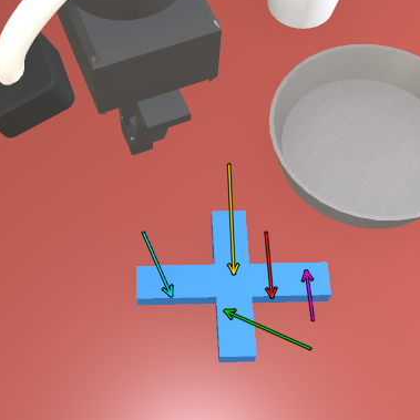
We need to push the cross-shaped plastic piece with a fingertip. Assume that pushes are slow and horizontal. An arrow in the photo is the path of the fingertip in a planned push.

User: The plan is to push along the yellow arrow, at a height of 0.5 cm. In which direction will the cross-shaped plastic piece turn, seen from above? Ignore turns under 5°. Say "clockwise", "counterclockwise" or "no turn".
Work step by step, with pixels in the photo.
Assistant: The push goes from (229, 164) to (233, 273).
In the photo, it goes mostly down.
The center of mass is at (232, 283).
The push's line passes through the center of mass.
Pushing down, through the center of mass, slides it with almost no turn.
Answer: no turn
